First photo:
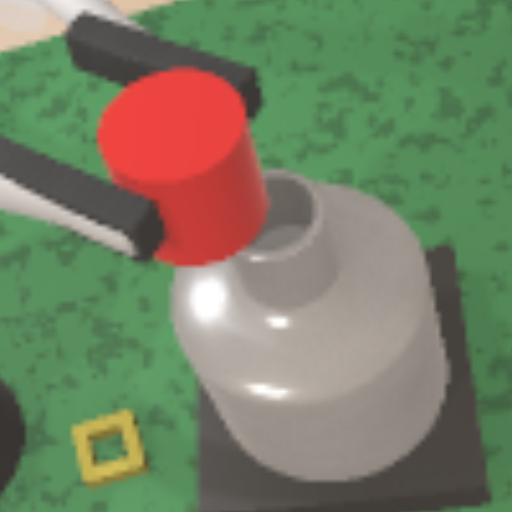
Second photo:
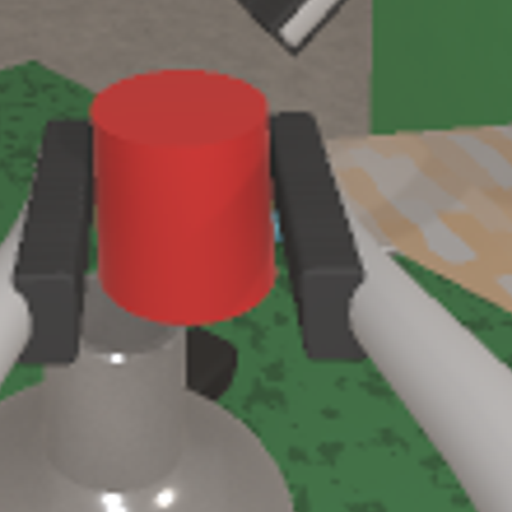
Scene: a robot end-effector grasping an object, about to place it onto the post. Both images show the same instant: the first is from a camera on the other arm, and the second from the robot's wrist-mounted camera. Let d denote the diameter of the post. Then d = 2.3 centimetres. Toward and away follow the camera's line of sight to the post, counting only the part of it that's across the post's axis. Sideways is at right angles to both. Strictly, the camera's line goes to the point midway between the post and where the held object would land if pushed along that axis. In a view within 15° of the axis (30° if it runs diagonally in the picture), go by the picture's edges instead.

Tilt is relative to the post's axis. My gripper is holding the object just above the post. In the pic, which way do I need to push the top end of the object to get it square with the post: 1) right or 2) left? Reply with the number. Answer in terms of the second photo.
1
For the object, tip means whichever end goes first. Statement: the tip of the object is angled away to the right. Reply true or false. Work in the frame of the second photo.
true
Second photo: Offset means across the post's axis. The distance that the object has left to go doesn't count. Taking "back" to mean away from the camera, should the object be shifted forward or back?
back
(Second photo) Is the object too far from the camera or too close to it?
Too close to the camera, by 7.5 mm.
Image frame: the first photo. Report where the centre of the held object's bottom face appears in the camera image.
[199, 210]
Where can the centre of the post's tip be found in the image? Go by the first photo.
[270, 212]
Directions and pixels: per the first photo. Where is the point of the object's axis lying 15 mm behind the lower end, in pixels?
[182, 160]
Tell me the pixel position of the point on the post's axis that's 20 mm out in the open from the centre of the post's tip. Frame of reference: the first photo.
[249, 154]
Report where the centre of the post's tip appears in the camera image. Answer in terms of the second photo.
[116, 310]
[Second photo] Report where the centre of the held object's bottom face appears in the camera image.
[186, 270]
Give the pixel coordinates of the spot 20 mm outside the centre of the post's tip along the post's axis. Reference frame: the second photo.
[119, 185]
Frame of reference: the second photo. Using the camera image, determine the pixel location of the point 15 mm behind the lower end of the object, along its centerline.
[182, 172]
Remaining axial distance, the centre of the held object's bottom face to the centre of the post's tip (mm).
11.4 mm
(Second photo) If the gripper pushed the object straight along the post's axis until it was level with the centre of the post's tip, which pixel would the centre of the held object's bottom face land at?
[185, 345]
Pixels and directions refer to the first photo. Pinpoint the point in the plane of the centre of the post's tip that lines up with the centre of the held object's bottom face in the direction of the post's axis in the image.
[212, 242]
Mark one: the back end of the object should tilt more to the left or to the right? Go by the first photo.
left
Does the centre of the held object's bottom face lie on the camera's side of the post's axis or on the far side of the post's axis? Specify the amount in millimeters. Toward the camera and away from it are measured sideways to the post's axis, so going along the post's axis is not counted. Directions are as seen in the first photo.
1.9 mm to the camera's side
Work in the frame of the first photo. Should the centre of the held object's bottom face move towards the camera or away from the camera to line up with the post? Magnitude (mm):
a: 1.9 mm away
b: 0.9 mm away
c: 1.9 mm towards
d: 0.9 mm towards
a
